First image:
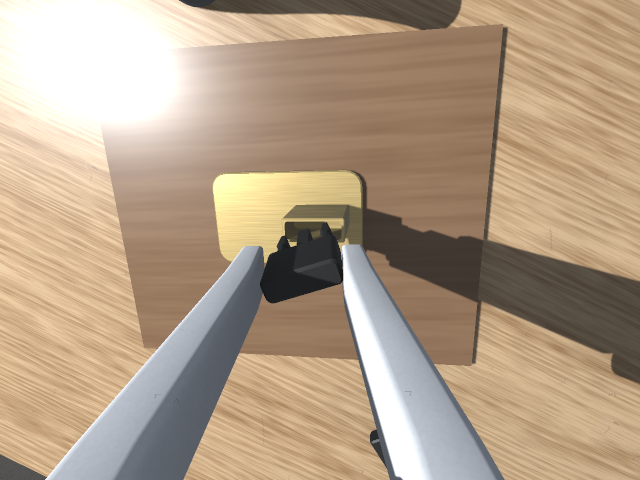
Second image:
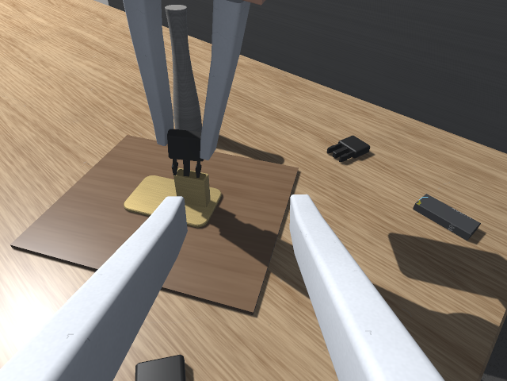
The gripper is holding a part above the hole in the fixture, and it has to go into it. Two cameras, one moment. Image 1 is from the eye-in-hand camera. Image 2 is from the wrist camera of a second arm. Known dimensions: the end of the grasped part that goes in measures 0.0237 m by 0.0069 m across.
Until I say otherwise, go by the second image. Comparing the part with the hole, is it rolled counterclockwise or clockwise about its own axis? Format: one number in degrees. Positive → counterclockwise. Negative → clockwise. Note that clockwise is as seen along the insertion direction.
+16.2
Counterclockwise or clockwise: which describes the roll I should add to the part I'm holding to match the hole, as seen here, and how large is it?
Clockwise, 16.2°.
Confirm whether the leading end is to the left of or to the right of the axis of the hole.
Left
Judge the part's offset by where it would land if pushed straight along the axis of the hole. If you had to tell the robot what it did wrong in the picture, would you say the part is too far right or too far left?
I'd say it's too far left.
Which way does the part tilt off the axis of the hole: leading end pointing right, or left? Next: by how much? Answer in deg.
4.5 deg left
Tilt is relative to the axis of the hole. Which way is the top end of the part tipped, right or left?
It's tipped right.
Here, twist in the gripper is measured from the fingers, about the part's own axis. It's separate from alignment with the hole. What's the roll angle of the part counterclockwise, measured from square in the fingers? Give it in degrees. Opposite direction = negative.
+17.6
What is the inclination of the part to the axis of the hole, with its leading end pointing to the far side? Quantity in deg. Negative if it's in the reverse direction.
+8.3
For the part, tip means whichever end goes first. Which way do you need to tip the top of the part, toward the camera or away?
away
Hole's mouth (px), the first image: (312, 230)
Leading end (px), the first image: (306, 236)
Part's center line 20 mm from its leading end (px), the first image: (304, 255)
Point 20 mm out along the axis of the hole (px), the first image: (304, 244)
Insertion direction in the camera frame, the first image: [0.15, -0.29, 0.95]
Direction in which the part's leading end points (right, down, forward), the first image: [0.01, -0.37, 0.93]
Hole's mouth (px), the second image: (191, 174)
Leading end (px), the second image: (186, 173)
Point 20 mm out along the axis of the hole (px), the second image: (188, 154)
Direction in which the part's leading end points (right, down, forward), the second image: [-0.13, 0.66, 0.74]
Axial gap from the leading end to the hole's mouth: 1.7 mm
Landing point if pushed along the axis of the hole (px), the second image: (187, 175)
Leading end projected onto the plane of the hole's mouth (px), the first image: (307, 235)
